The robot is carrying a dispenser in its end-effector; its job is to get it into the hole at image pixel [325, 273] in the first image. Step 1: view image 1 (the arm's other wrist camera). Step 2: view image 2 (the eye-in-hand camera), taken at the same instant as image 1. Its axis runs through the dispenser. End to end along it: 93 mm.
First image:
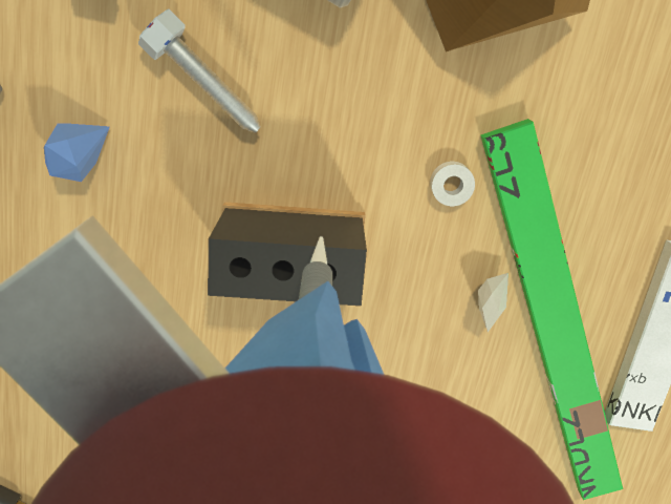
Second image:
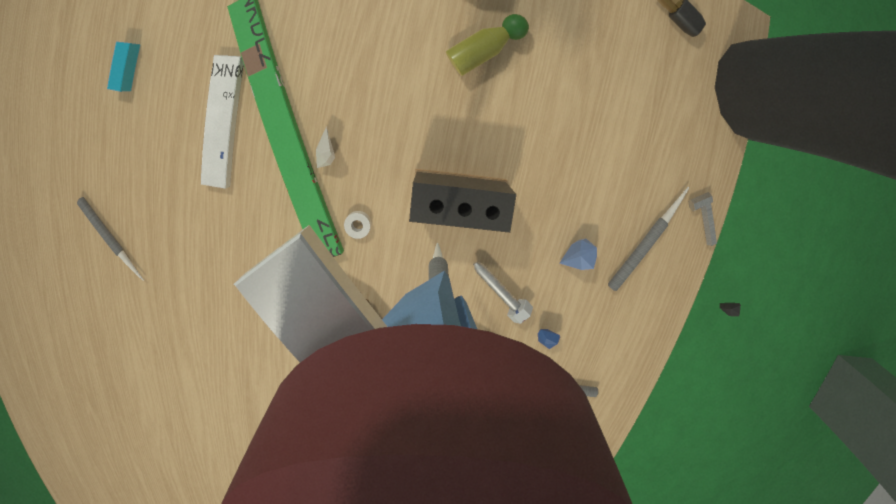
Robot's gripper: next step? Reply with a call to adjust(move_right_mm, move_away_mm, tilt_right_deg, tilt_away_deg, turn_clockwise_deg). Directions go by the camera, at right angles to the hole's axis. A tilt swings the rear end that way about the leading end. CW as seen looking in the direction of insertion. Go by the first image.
adjust(2.0, 17.3, 1, -1, 0)
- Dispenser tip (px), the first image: (321, 238)
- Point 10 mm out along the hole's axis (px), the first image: (325, 284)
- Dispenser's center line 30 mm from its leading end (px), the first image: (317, 273)
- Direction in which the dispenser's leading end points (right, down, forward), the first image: [0.01, -0.36, 0.93]
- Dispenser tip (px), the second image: (437, 244)
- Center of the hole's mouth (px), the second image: (436, 206)
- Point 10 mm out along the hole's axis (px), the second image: (436, 211)
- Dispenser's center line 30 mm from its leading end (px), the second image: (438, 264)
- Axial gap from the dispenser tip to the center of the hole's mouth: 11.7 mm
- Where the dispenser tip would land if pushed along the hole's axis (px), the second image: (437, 237)
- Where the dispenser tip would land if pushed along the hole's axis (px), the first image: (321, 227)
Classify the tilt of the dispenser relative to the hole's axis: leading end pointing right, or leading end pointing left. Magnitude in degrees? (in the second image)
Left, 1°
